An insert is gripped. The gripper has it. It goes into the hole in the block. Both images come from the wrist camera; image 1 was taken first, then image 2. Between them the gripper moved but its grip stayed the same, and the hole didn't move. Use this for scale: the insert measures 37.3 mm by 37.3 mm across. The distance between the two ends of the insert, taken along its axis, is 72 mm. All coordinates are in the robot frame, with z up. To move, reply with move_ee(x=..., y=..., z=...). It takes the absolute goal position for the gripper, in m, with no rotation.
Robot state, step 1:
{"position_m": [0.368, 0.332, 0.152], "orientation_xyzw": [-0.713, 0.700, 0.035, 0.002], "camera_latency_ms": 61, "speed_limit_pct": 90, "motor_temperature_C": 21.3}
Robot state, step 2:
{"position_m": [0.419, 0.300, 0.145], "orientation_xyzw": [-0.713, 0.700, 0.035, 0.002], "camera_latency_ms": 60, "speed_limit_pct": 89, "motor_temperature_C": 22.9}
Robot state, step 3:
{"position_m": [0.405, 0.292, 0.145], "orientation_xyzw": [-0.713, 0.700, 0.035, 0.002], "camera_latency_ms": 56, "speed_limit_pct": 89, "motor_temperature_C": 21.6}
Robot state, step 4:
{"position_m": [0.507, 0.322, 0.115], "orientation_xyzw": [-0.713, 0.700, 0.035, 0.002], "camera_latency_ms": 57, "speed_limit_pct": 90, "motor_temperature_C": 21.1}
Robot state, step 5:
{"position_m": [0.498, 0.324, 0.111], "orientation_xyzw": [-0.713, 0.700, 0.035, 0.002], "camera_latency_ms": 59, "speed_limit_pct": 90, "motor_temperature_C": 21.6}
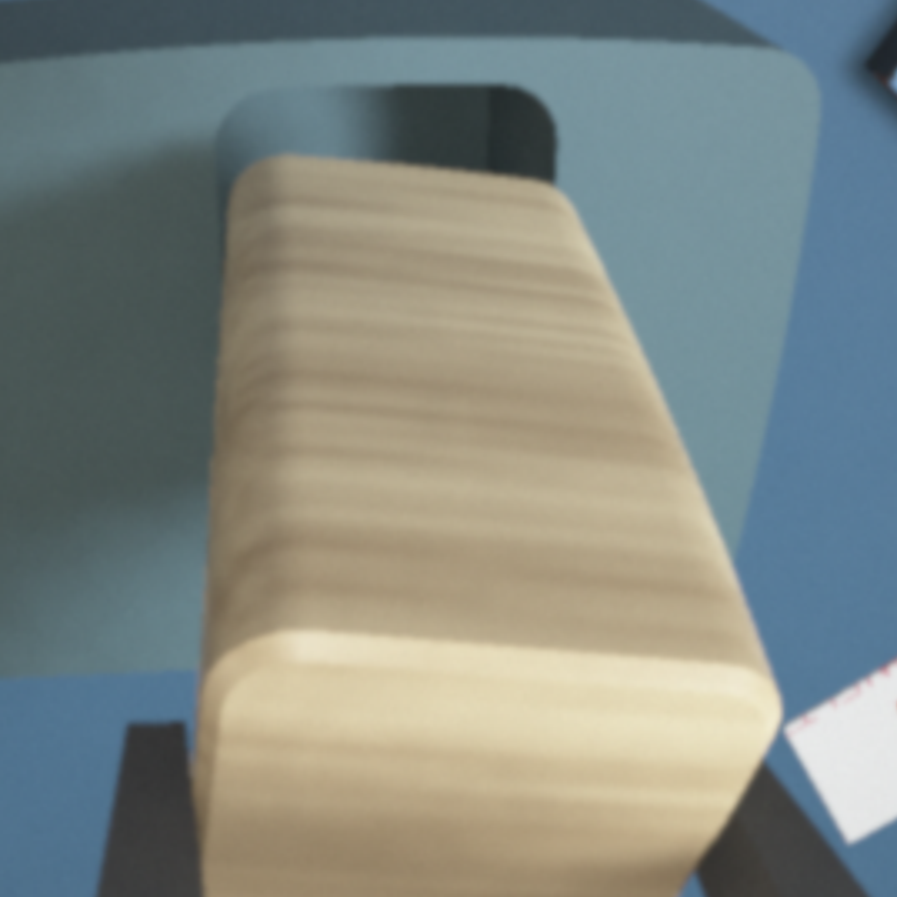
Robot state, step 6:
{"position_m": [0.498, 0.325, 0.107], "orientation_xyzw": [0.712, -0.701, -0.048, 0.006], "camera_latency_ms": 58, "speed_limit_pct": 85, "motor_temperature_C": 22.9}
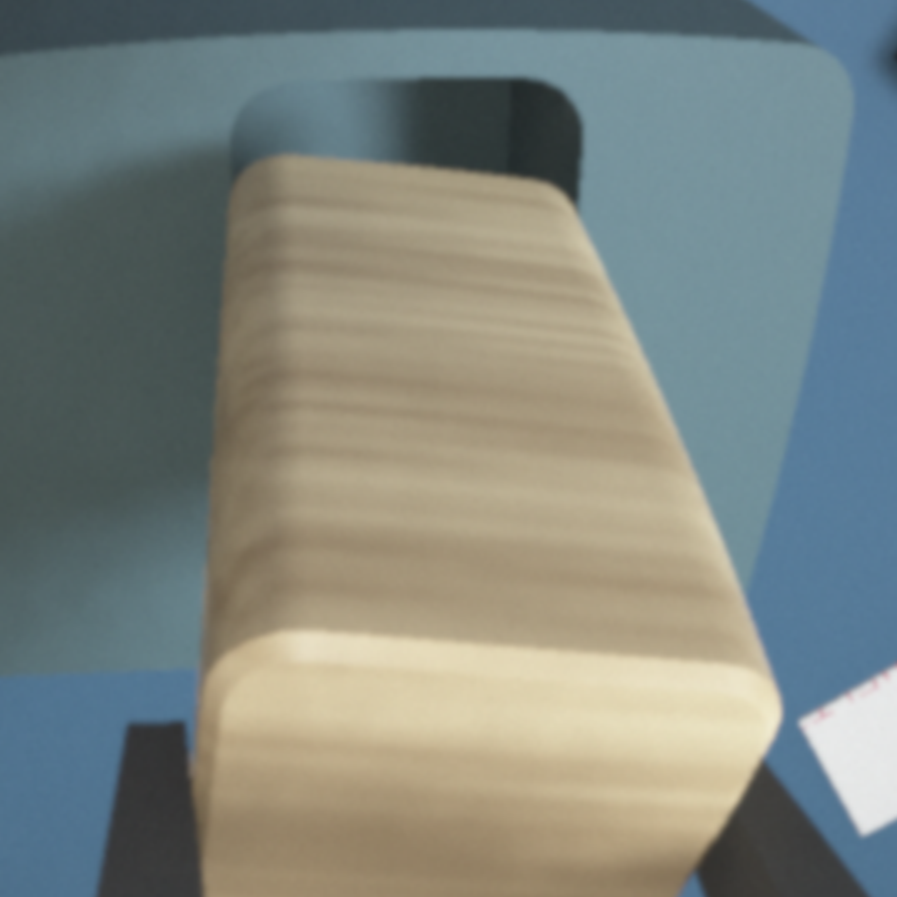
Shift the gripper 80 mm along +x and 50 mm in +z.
move_ee(x=0.578, y=0.325, z=0.157)
